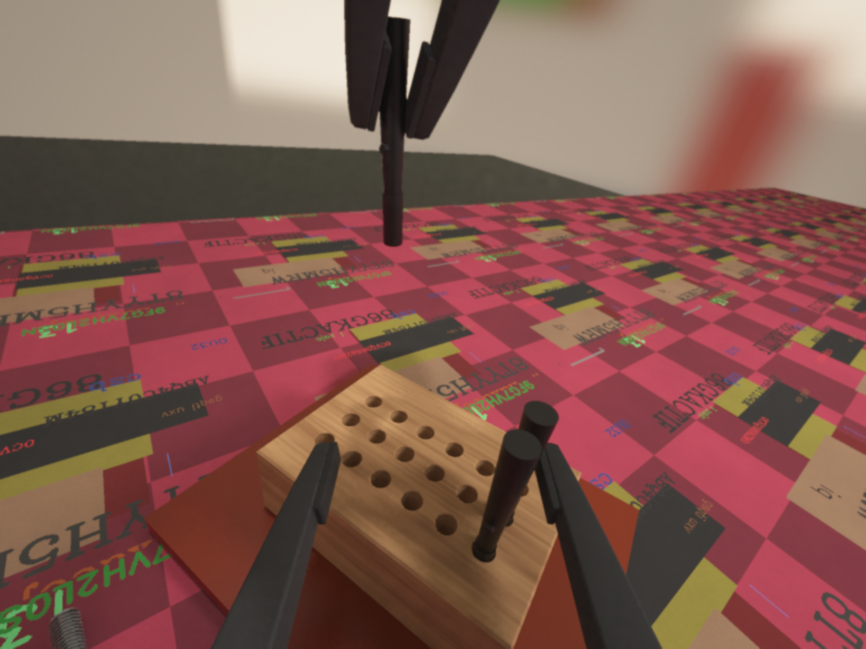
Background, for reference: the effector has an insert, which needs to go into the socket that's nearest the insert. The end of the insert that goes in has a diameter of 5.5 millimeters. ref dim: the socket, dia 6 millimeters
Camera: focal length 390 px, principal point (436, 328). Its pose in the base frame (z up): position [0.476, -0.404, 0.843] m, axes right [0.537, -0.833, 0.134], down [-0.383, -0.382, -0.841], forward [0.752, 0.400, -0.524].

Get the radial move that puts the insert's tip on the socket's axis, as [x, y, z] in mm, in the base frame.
[-3.8, 0.3, 0.0]
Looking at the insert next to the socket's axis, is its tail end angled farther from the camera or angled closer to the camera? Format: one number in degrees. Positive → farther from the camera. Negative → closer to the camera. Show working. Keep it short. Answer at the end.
Tip at (393, 243)
50 mm back along its center line: (392, 20)
If it were straight, that would be at (410, 24)
The difference has a component of 1.2 px closer to the camera
At about 0.58 px/mm, that's 1.2 / 0.58 = 2.1 mm
Its tail end leans asin(2.1 / 50) = 2° that way, so its tip points farther from the camera
So: -2
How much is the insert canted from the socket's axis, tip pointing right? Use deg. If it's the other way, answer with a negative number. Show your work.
Tip at (393, 243)
50 mm back along its center line: (392, 20)
If it were straight, that would be at (410, 24)
The difference has a component of 18.4 px left
At about 4.72 px/mm, that's 18.4 / 4.72 = 3.9 mm
Its tail end leans asin(3.9 / 50) = 4° that way, so its tip points right
So: 4
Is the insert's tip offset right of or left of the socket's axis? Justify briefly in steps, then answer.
Tip at (393, 243), socket at (373, 401)
Gap along the axis ≈ 58.1 mm
Pushed straight in, it lands at (380, 396)
Its miss has a component of 7.1 px right
Scale that way ≈ 2.81 px/mm
Offset = 7.1 / 2.81 = 2.5 mm
So: right
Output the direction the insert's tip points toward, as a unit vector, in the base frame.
[0.08, -0.04, -1.00]
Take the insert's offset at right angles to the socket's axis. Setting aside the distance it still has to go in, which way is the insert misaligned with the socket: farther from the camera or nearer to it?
Farther
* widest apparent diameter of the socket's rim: 17 px
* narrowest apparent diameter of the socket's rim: 12 px
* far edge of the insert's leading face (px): (393, 239)
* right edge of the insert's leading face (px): (402, 243)
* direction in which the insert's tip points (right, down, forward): [-0.06, 0.82, 0.57]
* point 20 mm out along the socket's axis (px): (376, 356)
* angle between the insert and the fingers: 26°
